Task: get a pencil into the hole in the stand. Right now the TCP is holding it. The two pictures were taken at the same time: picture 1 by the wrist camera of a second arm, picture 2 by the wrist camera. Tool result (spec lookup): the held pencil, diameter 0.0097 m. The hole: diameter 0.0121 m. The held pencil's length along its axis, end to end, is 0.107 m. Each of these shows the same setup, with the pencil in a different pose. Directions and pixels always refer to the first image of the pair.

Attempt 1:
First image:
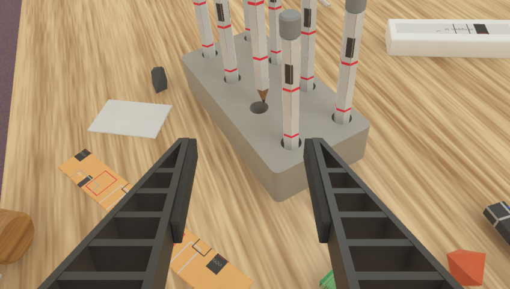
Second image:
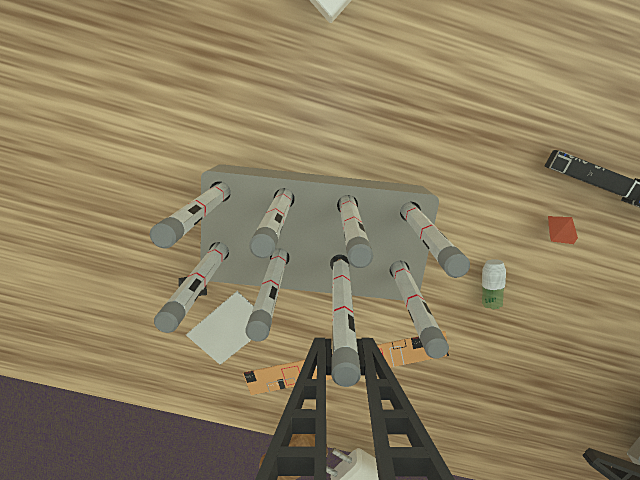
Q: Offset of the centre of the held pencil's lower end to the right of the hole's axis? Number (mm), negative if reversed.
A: 3.3
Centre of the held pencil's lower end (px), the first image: [263, 102]

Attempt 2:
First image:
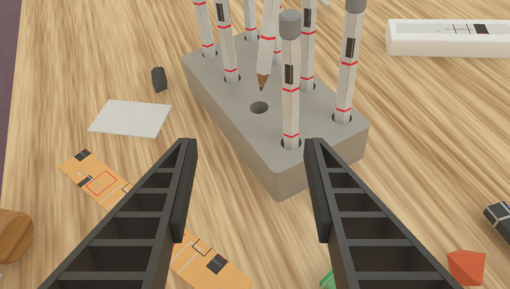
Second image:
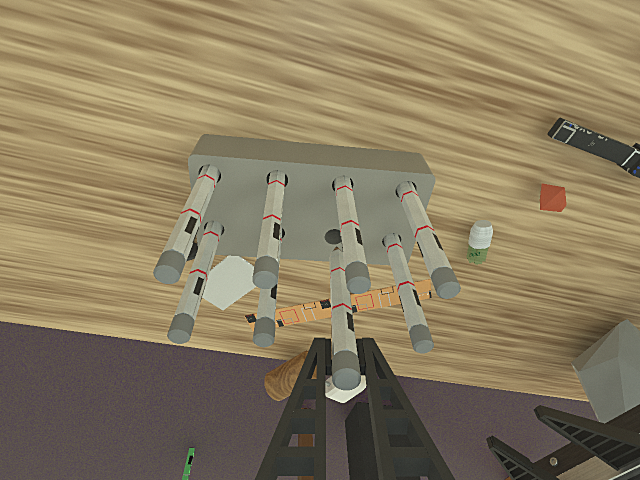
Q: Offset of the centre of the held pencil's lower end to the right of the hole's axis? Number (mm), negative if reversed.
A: 2.1
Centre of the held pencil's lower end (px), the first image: [260, 90]

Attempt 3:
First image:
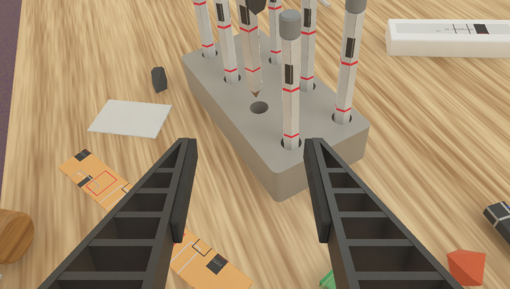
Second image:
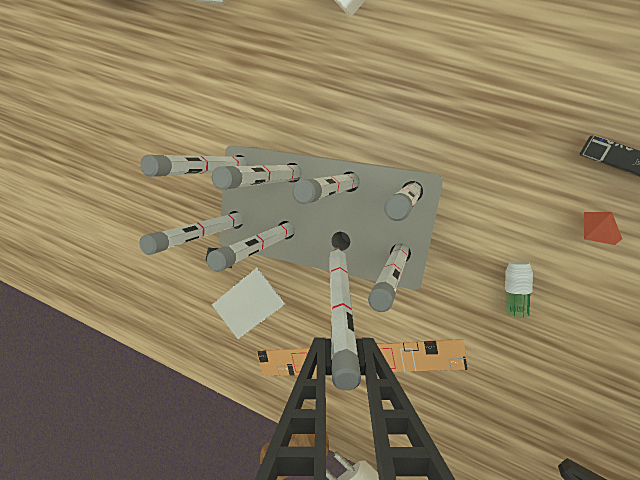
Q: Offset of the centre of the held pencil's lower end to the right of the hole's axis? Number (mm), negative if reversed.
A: -1.3
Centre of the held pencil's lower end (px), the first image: [256, 96]

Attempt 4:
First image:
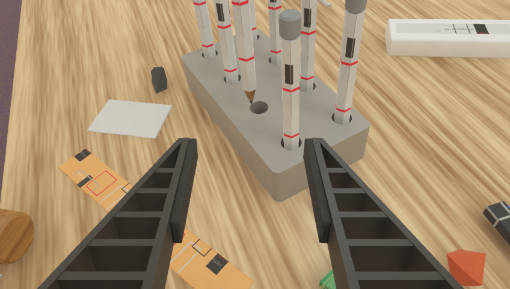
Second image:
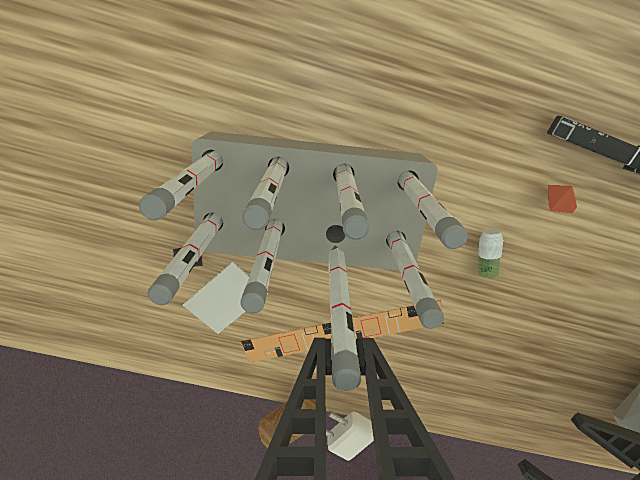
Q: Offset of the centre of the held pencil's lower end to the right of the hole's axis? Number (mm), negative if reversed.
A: -4.5
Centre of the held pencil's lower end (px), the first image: [251, 103]
